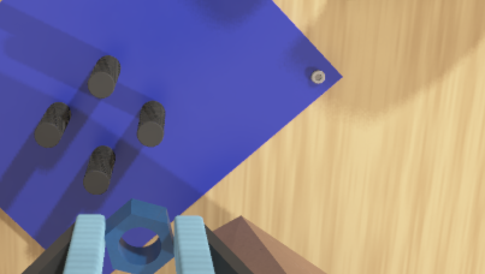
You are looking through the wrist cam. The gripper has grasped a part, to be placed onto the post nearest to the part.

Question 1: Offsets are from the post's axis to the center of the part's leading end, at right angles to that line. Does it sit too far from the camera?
Yes.
